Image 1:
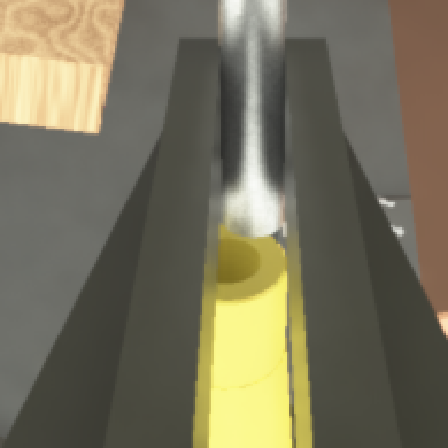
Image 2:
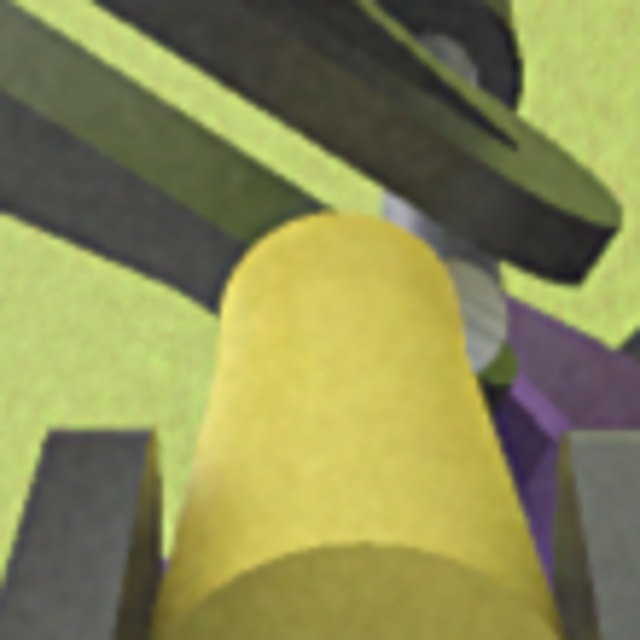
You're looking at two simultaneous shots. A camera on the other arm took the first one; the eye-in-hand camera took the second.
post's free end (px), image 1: (252, 218)
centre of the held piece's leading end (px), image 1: (226, 260)
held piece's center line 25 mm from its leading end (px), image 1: (224, 431)
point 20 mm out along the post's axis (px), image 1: (253, 359)
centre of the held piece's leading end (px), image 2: (340, 324)
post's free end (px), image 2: (445, 319)
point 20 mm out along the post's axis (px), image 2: (454, 439)
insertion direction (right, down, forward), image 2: [-0.03, -0.20, 0.98]
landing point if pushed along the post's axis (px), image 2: (341, 314)
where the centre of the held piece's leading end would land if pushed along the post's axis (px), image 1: (226, 246)
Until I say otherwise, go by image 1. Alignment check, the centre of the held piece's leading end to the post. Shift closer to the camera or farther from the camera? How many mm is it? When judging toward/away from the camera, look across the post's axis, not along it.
farther, 5.3 mm
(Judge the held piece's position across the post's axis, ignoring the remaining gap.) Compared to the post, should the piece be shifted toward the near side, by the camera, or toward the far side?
Toward the far side, 5.3 mm.
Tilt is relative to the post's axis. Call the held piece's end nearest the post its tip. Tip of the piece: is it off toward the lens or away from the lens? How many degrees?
Toward the lens, 2°
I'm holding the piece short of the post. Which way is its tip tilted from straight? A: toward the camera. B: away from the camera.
A
